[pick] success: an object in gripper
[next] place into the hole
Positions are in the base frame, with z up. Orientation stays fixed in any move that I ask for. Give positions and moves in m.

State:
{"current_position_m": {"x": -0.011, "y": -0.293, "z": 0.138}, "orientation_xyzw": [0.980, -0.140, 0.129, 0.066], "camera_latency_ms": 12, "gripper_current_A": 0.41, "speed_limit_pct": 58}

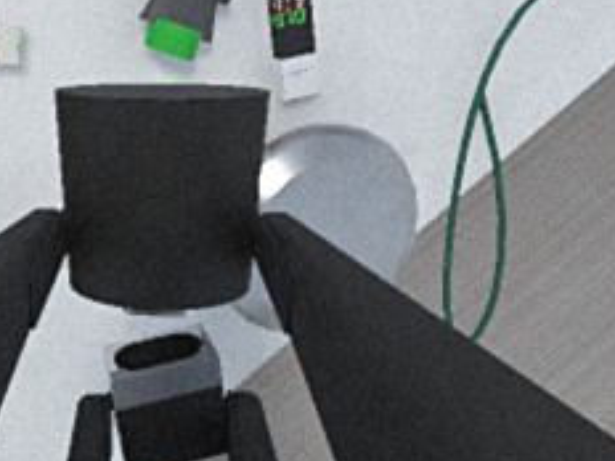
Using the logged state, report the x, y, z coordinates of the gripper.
{"x": -0.011, "y": -0.293, "z": 0.138}
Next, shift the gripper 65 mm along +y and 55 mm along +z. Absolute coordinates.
{"x": -0.011, "y": -0.228, "z": 0.193}
